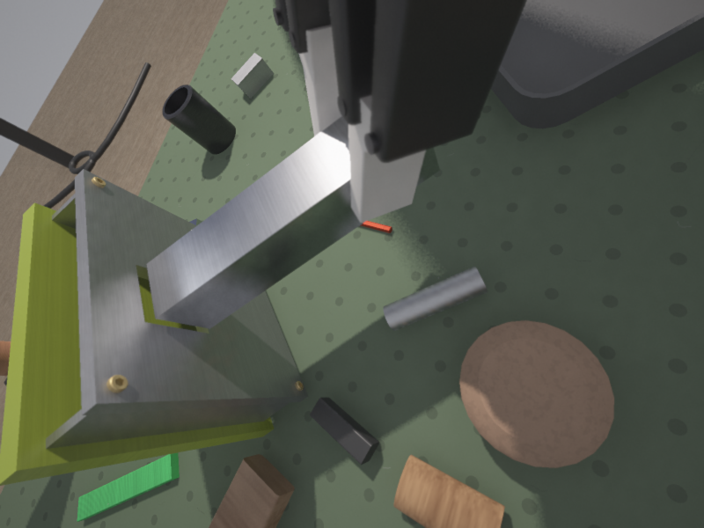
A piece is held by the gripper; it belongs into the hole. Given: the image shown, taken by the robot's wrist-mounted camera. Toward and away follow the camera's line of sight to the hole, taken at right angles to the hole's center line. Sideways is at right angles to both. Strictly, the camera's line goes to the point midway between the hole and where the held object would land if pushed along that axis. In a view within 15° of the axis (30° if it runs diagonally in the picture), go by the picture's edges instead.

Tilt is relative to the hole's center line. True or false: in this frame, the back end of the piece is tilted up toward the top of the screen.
False
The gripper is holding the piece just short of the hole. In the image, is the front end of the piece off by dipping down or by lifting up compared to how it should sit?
up
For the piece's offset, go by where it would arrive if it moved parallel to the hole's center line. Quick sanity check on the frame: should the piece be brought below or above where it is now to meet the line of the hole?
Above
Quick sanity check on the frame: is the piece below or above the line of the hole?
Below
